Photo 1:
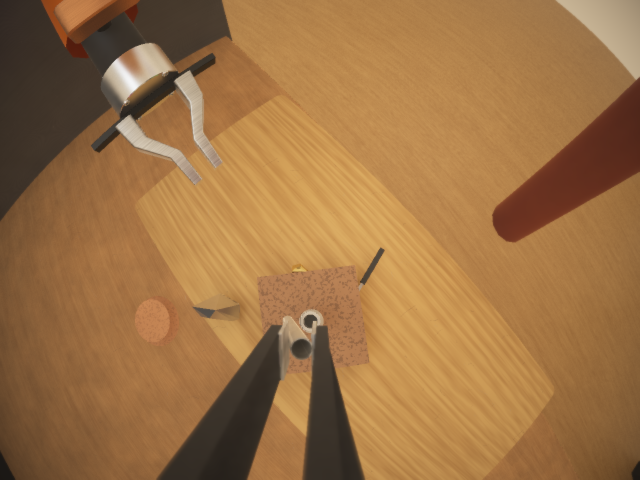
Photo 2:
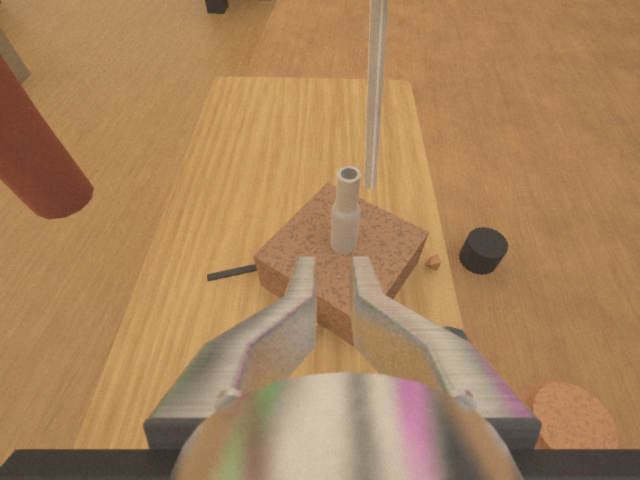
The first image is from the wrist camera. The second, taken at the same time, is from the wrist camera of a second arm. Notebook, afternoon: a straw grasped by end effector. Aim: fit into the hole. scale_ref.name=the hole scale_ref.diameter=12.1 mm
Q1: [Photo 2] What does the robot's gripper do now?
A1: Swing the straw's back end 4 degrees to the right and 8 degrees toward the viewer, pivoting on its tip. Shift the straw 15 mm to the left and 11 mm away from the viewer. Then push it straight in.
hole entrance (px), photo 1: (310, 321)
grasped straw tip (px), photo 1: (287, 320)
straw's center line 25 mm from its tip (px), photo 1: (288, 323)
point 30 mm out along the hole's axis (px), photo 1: (309, 321)
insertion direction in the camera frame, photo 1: [-0.02, 0.26, 0.97]
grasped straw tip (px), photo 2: (369, 185)
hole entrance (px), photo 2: (349, 173)
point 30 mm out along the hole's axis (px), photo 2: (352, 138)
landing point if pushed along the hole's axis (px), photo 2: (369, 186)
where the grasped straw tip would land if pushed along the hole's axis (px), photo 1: (287, 320)

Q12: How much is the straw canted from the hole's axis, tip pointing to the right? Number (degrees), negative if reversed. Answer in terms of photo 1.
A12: -8
